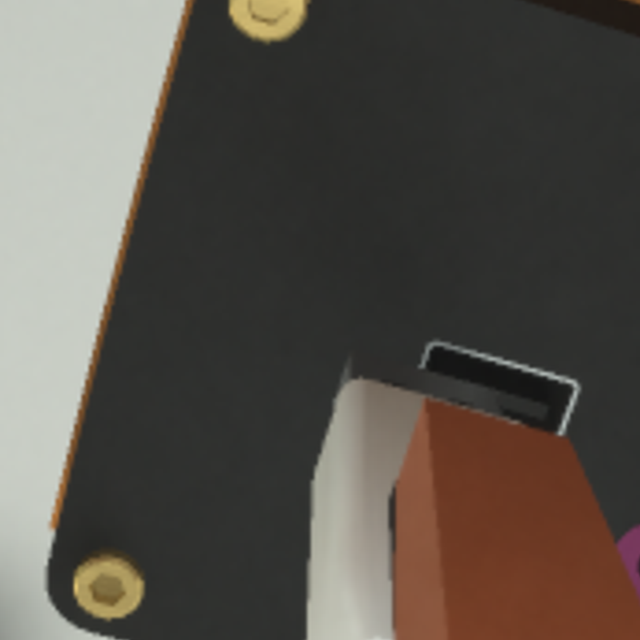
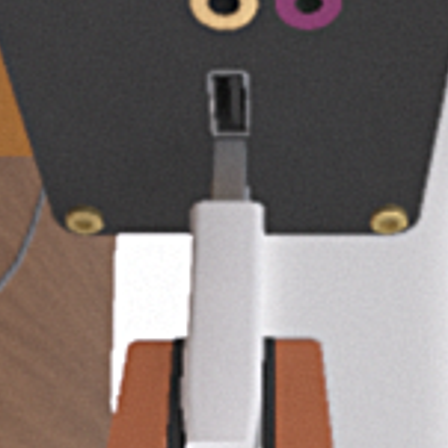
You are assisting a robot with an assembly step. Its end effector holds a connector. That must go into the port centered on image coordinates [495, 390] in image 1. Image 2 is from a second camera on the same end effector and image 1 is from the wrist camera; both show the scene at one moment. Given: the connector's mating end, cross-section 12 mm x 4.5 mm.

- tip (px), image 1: [416, 394]
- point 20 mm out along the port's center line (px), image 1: [513, 494]
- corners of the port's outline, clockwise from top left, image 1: [432, 343], [576, 385], [557, 437], [414, 396]
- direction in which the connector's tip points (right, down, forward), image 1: [-0.01, -0.50, 0.86]
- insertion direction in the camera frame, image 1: [-0.01, -0.50, 0.86]
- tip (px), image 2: [231, 166]
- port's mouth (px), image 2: [229, 105]
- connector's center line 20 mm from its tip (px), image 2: [227, 276]
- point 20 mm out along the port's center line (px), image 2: [226, 213]
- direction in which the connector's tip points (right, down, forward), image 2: [0.00, -0.87, 0.49]
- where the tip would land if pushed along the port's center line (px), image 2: [231, 137]
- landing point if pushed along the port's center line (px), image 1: [414, 368]
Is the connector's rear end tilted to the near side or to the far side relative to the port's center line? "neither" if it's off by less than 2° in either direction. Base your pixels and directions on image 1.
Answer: neither
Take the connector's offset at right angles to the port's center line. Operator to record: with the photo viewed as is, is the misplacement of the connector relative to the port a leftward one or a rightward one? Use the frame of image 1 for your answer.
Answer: Leftward
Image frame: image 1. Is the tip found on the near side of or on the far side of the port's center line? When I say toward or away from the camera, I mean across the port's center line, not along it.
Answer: near side
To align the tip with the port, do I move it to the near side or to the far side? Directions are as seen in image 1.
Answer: far side
